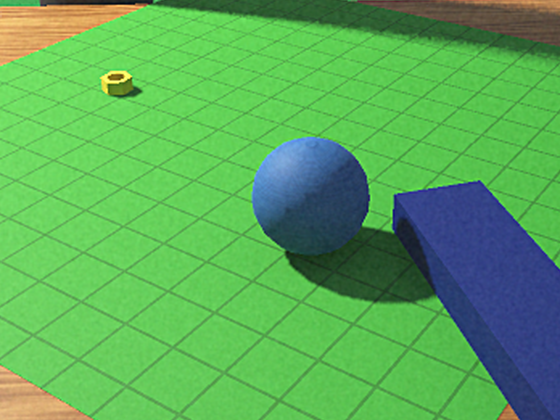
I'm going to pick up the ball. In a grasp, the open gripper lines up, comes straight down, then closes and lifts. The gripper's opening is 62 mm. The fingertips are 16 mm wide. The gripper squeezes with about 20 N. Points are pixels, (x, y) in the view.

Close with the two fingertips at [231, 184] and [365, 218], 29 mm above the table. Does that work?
Yes.
